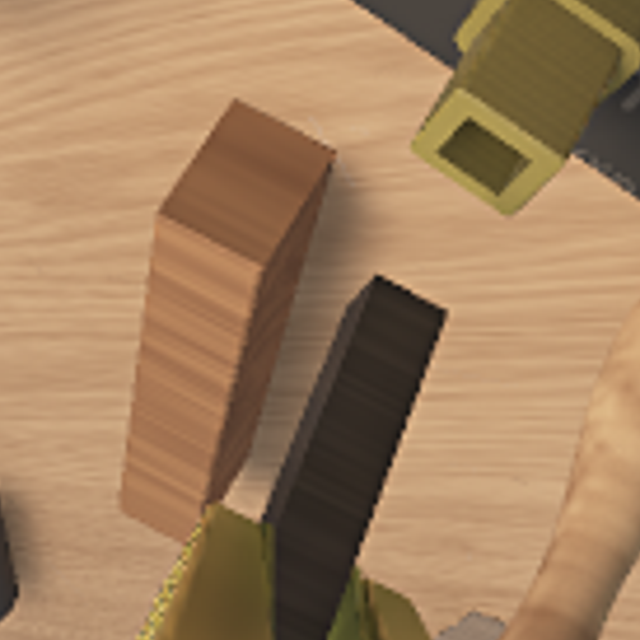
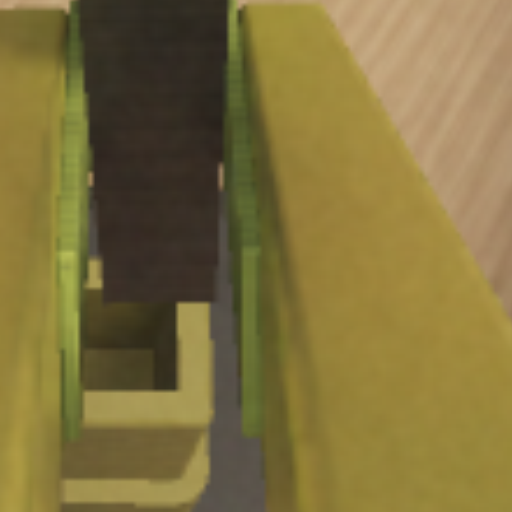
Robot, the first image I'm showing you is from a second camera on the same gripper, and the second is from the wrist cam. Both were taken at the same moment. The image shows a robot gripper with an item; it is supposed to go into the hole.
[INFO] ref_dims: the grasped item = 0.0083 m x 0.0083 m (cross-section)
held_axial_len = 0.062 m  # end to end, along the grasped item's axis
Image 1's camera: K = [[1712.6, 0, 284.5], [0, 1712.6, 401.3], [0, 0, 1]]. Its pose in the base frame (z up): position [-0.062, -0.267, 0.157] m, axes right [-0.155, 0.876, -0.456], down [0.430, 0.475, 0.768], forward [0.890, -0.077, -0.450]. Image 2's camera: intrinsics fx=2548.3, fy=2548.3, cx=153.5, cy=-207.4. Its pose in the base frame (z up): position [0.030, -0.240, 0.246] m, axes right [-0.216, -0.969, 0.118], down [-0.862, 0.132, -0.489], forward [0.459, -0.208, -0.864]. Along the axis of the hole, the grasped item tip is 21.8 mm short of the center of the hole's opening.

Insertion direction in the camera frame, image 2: [-0.12, 0.49, 0.86]
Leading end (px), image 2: (158, 248)
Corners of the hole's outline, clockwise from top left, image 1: (468, 116), (533, 161), (498, 196), (435, 153)
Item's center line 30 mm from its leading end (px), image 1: (297, 564)
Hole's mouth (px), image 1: (483, 157)
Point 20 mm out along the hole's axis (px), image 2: (155, 257)
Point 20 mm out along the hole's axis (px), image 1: (404, 295)
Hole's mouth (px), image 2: (126, 339)
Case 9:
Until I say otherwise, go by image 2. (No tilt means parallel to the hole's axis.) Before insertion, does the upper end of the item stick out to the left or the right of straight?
left
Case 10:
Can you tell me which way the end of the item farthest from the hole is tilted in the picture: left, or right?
Left
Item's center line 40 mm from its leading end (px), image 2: (154, 40)
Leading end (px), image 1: (396, 308)
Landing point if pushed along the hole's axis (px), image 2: (126, 338)
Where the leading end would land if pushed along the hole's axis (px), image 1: (483, 157)
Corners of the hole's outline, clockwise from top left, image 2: (74, 287), (176, 289), (179, 391), (74, 389)
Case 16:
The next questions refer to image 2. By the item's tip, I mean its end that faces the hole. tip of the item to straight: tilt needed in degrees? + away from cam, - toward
-4°
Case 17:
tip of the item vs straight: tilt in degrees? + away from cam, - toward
+4°
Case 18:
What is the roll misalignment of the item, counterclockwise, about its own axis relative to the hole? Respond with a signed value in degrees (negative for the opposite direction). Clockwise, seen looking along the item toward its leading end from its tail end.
0
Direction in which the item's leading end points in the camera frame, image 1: [0.34, -0.82, 0.45]
